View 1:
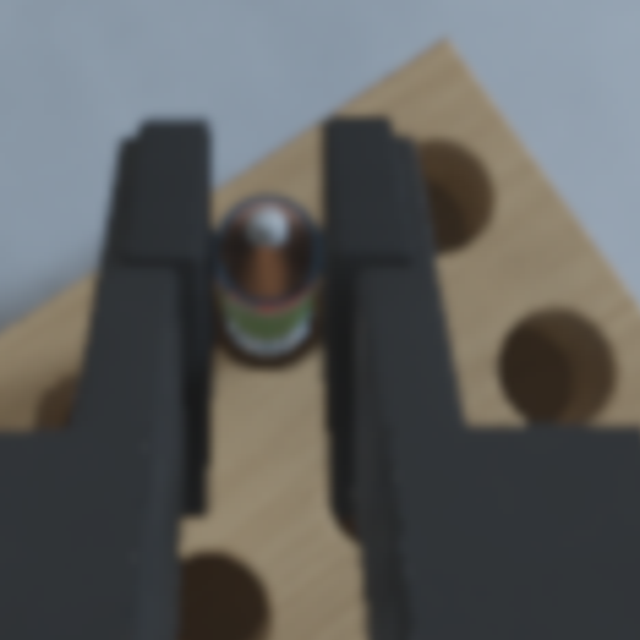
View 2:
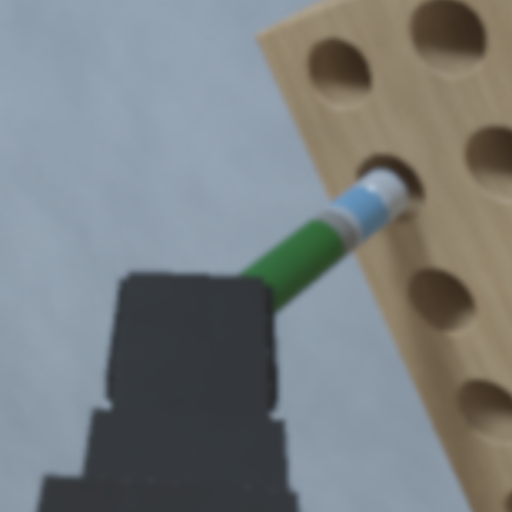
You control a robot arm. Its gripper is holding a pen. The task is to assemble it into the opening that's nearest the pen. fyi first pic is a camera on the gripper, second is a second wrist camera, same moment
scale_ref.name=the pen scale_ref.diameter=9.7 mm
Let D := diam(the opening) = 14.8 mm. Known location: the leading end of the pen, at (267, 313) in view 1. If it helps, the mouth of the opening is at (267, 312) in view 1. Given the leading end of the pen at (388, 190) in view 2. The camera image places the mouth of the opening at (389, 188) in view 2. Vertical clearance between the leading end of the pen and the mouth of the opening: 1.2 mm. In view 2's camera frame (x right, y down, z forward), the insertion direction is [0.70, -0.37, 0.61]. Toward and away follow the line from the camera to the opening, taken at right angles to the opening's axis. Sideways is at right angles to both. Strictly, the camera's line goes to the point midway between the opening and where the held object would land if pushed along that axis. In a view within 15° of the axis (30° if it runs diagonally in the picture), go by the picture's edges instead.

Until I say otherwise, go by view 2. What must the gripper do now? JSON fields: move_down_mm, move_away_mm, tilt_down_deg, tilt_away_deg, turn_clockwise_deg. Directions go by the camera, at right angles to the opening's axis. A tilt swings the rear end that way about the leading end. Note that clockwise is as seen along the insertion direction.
{"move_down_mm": -0.2, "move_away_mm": 0.2, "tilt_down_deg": 0, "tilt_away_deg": 0, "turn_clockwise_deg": 0}
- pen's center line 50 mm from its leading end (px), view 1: (267, 270)
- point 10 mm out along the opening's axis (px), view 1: (266, 305)
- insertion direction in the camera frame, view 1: [0.00, 0.28, 0.96]
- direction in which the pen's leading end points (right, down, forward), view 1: [0.00, 0.28, 0.96]
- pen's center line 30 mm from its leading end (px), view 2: (303, 257)
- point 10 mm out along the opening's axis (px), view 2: (363, 209)
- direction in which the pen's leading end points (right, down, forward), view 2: [0.70, -0.37, 0.61]
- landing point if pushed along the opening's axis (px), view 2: (391, 188)
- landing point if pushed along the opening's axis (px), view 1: (267, 314)
